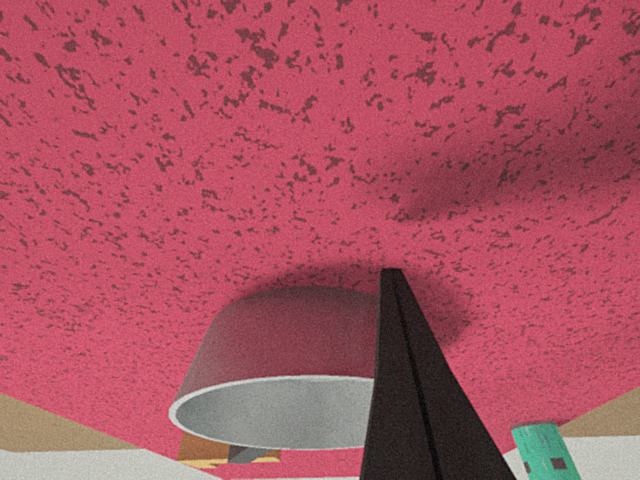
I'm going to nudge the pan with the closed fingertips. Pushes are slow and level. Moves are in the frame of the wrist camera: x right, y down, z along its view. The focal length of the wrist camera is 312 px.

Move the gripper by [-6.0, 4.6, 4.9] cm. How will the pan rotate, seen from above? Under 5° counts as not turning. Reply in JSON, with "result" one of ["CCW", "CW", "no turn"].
{"result": "CCW"}

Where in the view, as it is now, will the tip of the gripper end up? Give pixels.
[258, 347]

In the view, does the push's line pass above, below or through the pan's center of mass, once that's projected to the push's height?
Above it
